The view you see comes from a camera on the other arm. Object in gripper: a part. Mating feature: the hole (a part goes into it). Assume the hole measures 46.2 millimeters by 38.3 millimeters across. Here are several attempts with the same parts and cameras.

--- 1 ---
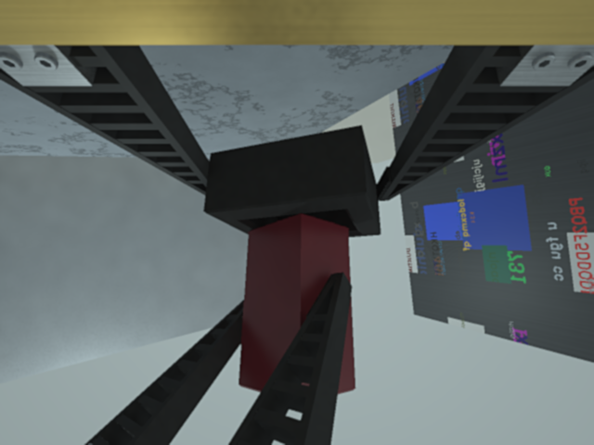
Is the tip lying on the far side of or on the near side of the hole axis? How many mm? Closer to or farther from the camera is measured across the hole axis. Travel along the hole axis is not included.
Far side, 0.2 mm
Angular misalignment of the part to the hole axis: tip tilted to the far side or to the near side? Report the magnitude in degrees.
0.0°
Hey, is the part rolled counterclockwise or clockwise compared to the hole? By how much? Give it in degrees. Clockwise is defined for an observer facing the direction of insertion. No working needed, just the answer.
Counterclockwise, 28.2°
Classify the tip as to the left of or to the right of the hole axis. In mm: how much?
Left, 3.5 mm
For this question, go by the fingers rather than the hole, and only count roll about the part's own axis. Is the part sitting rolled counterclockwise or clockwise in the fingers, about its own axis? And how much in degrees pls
Counterclockwise, 2.6°

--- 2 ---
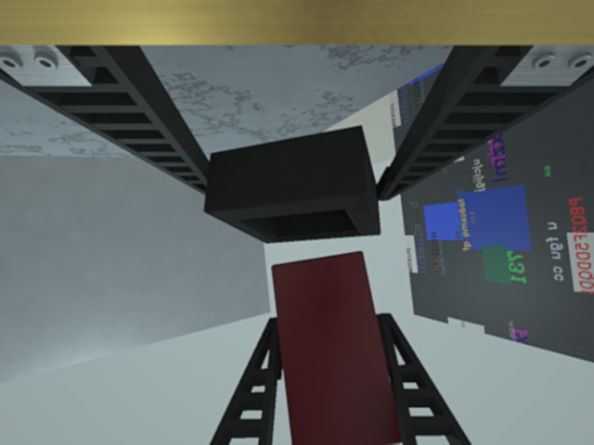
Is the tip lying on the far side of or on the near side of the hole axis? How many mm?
Near side, 2.1 mm
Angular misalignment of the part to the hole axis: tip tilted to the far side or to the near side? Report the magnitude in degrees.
Near side, 2.4°
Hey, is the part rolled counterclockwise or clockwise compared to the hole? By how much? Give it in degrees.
Clockwise, 14.4°
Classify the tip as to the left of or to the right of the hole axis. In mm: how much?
Right, 6.1 mm
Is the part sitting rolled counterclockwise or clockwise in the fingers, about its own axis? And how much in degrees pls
Clockwise, 1.0°

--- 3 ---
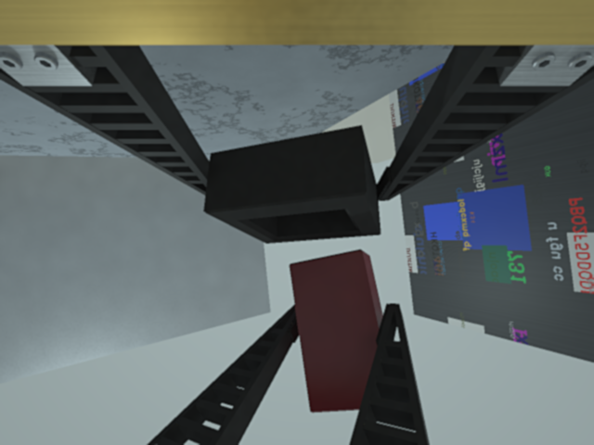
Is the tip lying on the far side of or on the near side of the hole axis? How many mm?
Far side, 23.8 mm
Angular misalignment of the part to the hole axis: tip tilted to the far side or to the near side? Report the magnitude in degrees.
Near side, 3.2°
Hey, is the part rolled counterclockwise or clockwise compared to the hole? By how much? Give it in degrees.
Counterclockwise, 1.1°
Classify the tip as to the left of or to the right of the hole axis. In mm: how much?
Right, 13.7 mm
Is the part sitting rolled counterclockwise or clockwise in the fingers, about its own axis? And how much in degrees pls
Clockwise, 13.0°

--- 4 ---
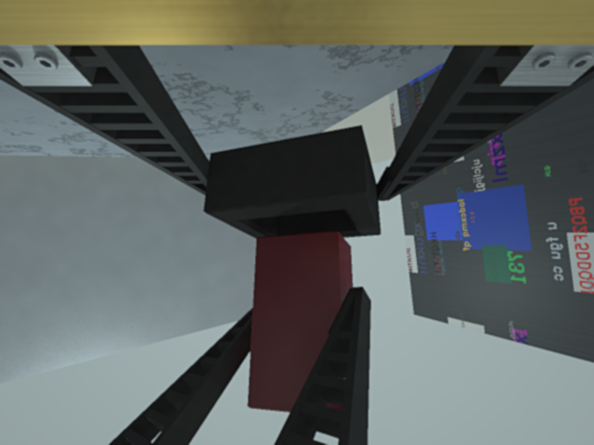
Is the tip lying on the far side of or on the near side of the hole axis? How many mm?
Far side, 2.7 mm
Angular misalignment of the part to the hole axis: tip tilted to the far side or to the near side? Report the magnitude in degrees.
Near side, 0.3°
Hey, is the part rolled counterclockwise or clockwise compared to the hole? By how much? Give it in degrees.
0.0°
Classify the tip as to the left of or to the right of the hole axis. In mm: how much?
Right, 0.9 mm
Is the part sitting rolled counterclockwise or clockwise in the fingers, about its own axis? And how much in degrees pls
Clockwise, 23.9°

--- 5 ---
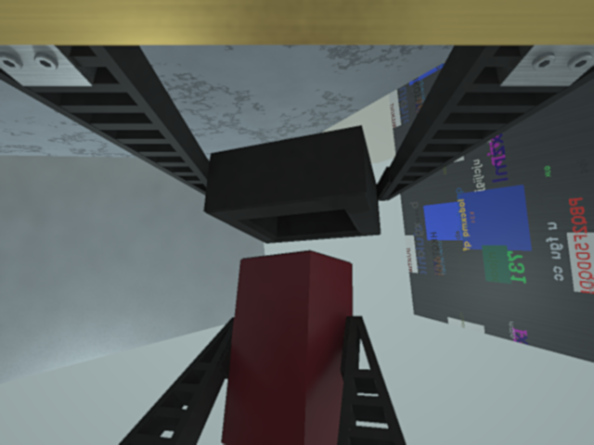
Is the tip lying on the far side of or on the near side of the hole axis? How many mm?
Near side, 9.5 mm
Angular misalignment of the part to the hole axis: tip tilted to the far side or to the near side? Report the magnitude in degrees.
Near side, 0.4°
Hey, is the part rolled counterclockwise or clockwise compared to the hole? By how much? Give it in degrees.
Counterclockwise, 19.7°
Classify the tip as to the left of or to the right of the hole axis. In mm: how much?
Left, 3.6 mm
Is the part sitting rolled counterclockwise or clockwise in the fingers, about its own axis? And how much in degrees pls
Counterclockwise, 19.7°

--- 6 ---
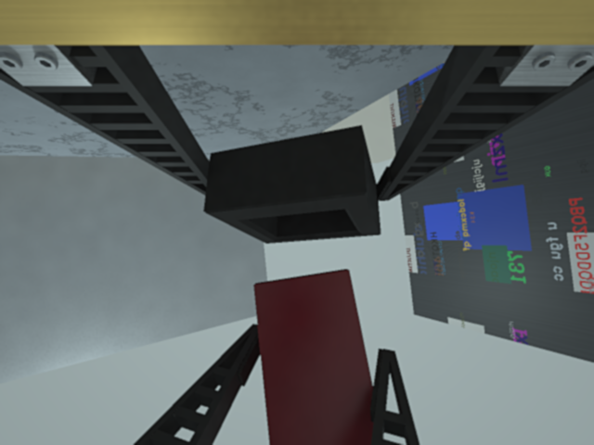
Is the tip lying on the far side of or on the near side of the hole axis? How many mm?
Near side, 4.4 mm
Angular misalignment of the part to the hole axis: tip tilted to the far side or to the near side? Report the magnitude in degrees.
Near side, 0.3°
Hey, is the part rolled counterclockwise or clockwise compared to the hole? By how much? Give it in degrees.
Clockwise, 19.6°
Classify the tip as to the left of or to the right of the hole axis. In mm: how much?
Left, 1.4 mm
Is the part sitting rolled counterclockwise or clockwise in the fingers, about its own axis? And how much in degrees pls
Clockwise, 20.3°
